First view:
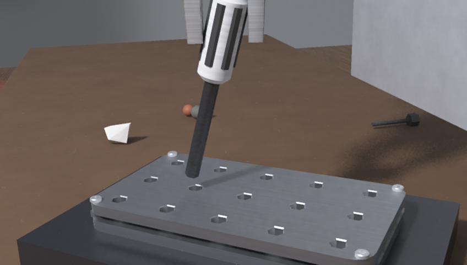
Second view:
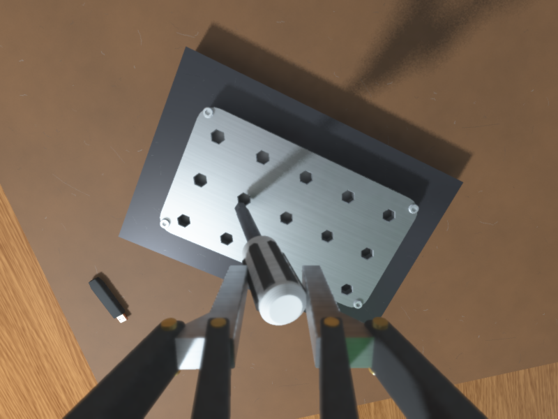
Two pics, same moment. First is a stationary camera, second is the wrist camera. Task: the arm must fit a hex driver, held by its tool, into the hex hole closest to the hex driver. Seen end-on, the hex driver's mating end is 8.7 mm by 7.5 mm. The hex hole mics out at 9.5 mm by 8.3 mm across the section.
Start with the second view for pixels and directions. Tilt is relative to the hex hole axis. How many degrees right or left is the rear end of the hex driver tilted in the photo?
14° right.
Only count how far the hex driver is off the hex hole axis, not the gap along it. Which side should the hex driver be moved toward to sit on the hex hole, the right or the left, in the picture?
right
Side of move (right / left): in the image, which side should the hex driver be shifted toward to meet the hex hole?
Right
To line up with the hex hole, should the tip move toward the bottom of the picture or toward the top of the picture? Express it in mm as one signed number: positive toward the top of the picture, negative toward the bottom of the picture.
3.6
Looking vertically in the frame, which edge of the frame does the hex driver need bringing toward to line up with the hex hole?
The top edge
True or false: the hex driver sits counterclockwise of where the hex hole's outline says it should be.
True.
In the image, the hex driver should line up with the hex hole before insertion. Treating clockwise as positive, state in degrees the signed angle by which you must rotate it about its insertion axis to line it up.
+21°
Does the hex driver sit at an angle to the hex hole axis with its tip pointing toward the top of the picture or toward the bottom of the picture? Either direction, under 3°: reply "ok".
Up
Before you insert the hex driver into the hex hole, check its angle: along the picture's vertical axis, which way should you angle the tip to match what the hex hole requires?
Down
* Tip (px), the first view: (191, 175)
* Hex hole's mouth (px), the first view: (195, 187)
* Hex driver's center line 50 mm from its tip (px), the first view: (208, 100)
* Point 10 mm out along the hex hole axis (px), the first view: (194, 172)
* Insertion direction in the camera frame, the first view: [0.03, 0.95, 0.30]
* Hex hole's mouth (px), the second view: (244, 199)
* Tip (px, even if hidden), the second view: (240, 207)
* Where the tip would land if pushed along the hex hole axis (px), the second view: (241, 204)
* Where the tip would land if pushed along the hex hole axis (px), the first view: (192, 189)
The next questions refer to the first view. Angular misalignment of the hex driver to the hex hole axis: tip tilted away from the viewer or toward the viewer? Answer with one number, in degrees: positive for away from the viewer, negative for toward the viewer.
8
